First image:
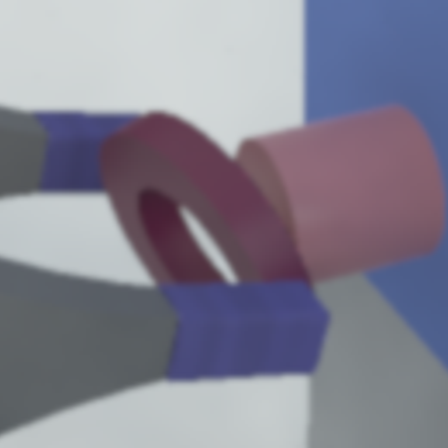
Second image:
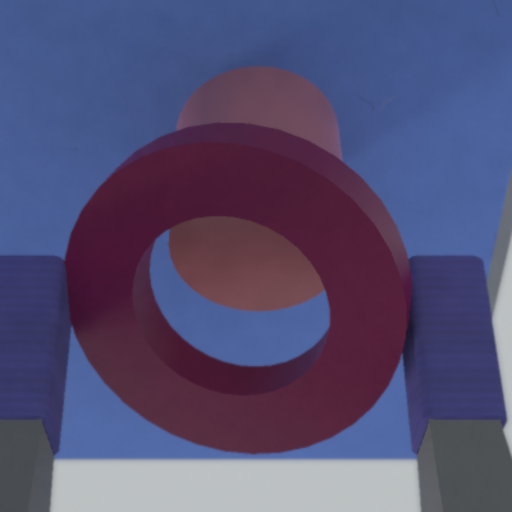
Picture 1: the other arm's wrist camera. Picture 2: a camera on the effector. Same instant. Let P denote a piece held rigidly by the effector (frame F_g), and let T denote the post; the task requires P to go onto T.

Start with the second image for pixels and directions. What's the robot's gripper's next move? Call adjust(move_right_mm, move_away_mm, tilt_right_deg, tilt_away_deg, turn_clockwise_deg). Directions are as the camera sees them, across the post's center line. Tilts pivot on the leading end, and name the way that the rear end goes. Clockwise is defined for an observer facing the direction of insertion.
adjust(2.2, 0.0, 13, 15, 0)
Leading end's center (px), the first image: (226, 233)
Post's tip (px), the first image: (264, 215)
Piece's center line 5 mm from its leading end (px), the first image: (199, 253)
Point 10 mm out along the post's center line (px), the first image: (199, 231)
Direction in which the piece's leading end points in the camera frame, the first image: [0.73, -0.59, 0.36]
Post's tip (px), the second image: (260, 245)
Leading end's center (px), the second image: (242, 283)
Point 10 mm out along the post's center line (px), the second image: (261, 301)
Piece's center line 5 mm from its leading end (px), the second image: (232, 302)
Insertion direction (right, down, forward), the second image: [0.00, -0.68, 0.73]
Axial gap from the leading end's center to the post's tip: 6.8 mm
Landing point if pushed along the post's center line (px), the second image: (242, 245)
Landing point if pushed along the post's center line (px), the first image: (271, 223)
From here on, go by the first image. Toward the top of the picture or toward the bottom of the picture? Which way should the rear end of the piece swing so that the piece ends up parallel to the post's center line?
Up
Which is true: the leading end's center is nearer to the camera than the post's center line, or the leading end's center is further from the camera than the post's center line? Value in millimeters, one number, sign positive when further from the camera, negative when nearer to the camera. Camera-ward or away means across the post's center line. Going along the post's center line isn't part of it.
-1.8
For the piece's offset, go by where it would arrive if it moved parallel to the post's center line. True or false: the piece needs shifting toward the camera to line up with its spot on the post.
False
